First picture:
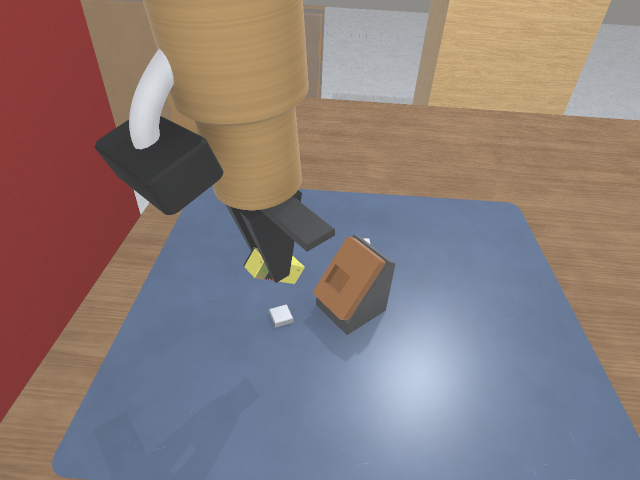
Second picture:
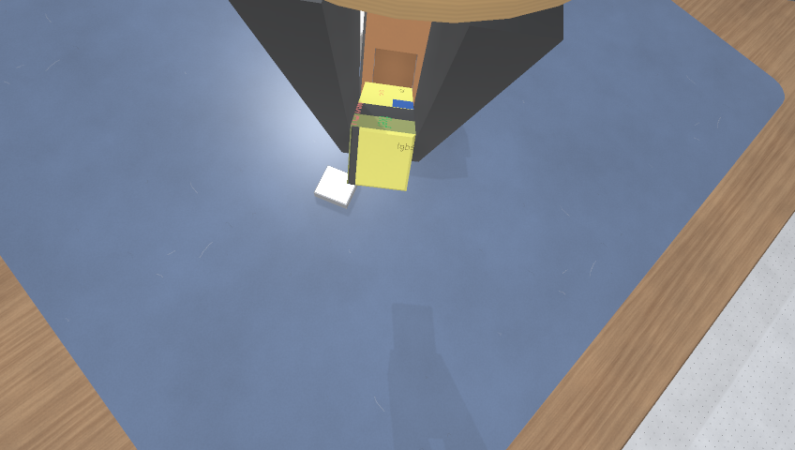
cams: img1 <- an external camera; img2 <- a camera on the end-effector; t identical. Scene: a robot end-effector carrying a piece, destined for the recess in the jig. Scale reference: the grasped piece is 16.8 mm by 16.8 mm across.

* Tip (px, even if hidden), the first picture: (294, 269)
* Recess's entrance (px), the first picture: (336, 279)
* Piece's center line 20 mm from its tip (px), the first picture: (278, 267)
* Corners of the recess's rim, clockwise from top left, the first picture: (335, 263), (350, 276), (338, 295), (324, 282)
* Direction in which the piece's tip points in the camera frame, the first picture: [0.60, 0.17, 0.78]
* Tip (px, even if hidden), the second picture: (386, 107)
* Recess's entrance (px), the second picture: (393, 73)
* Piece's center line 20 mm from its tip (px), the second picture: (383, 126)
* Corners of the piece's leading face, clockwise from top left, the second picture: (367, 83), (409, 89), (403, 130), (363, 125)
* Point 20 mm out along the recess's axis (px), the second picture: (393, 83)
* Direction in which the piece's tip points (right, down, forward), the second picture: [0.01, -0.56, 0.83]
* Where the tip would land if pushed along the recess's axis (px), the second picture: (390, 71)
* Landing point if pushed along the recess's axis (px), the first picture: (335, 277)

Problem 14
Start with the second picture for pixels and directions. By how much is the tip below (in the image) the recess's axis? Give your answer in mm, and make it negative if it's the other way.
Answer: -0.9

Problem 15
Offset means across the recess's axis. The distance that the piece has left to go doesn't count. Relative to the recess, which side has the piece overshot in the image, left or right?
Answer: Left

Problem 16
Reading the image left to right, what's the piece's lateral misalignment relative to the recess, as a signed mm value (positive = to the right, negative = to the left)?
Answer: -1.8 mm

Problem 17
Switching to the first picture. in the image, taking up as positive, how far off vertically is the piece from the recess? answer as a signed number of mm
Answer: +1.4 mm
